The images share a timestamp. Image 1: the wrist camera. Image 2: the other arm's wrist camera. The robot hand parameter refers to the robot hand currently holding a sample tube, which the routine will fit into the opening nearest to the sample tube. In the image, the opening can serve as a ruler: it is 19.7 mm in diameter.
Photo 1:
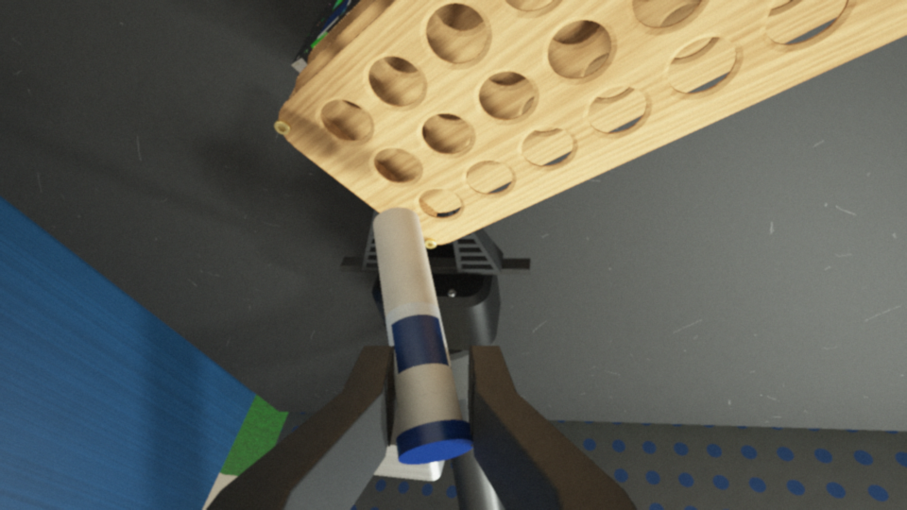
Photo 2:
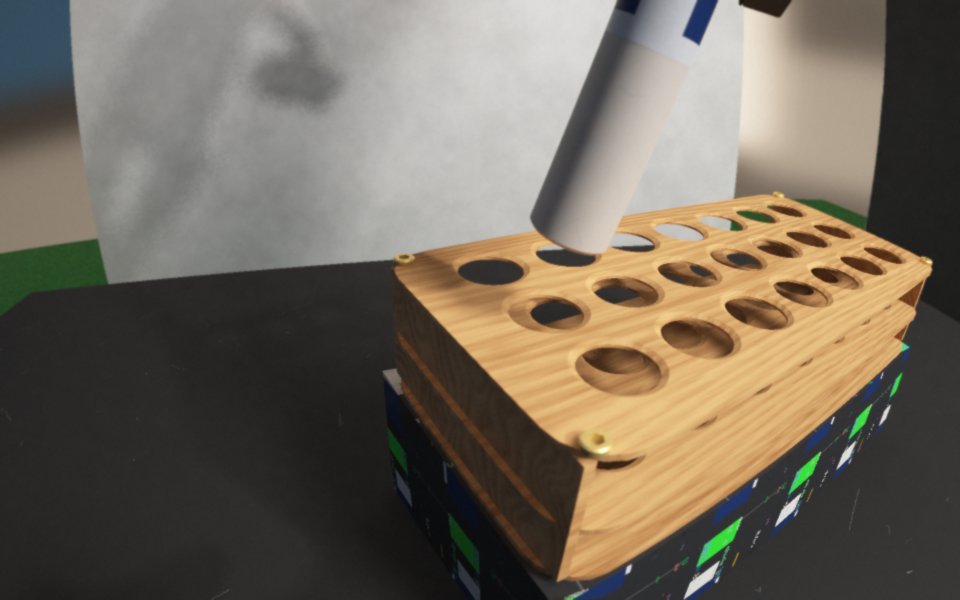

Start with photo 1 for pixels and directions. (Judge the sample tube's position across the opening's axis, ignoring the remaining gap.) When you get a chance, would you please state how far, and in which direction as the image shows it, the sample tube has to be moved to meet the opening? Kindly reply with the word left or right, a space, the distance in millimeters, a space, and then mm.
left 4.9 mm
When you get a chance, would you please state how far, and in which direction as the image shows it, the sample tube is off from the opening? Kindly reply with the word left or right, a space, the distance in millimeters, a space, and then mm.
right 4.9 mm
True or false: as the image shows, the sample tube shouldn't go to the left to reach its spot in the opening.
False
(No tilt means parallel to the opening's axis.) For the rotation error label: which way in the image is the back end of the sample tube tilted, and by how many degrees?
Right, 17°
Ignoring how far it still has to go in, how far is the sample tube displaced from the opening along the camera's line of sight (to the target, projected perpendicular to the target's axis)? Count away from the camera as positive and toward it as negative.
+6.3 mm
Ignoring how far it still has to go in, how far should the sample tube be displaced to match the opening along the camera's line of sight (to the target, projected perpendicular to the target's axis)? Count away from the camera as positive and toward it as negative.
-6.3 mm
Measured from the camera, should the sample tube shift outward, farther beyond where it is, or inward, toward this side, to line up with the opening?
Inward
